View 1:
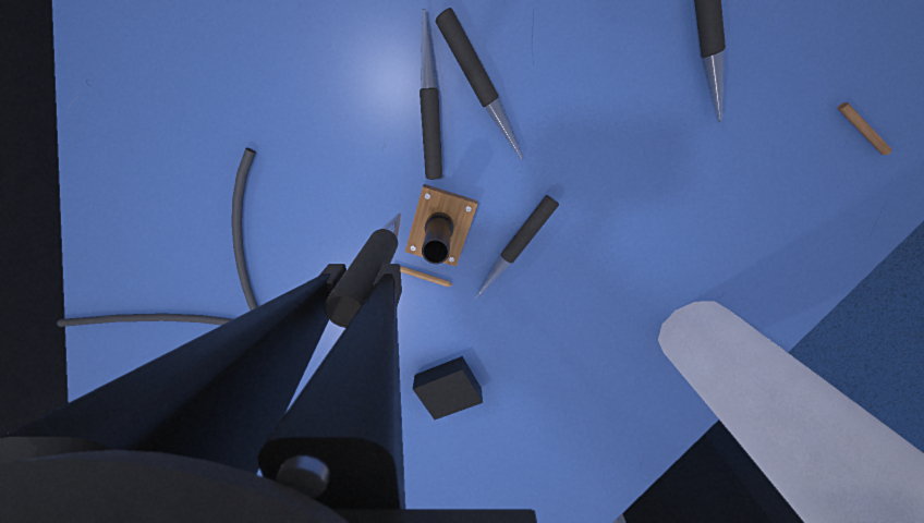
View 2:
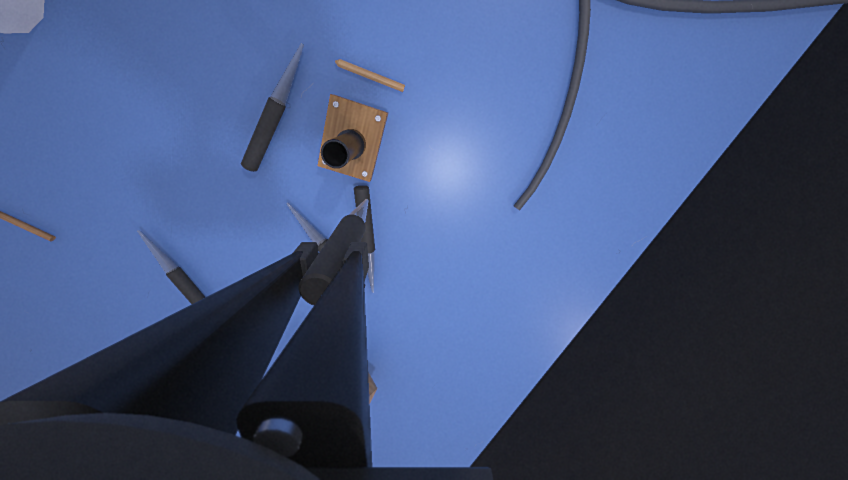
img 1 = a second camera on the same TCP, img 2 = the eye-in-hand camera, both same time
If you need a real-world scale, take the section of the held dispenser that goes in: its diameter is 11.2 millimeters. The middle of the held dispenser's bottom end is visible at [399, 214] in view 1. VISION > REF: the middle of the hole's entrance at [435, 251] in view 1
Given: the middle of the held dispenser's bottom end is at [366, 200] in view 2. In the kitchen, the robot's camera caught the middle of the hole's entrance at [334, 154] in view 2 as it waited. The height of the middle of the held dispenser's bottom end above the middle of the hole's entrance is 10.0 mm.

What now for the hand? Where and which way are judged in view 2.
Move the held dispenser 19.3 mm to the left and 26.6 mm toward the top of the picture. Then slide it straight in.
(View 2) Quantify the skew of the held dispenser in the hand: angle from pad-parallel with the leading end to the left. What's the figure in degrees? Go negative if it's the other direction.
0
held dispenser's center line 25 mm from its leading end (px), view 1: [391, 228]
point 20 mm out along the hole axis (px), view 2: [326, 159]
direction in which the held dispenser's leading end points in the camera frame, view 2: [0.00, -0.41, 0.91]
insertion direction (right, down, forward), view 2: [0.00, -0.41, 0.91]
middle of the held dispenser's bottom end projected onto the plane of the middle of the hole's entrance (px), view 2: [369, 196]
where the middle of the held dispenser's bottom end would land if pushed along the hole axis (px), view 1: [401, 210]
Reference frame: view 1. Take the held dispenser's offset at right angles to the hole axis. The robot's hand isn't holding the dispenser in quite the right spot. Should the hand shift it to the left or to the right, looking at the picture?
It should shift it to the right.
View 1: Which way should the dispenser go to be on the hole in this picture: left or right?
right
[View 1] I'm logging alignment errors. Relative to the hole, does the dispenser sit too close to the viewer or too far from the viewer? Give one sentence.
It sits too close to the viewer.
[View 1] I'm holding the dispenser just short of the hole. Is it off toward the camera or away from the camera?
It's off toward the camera.
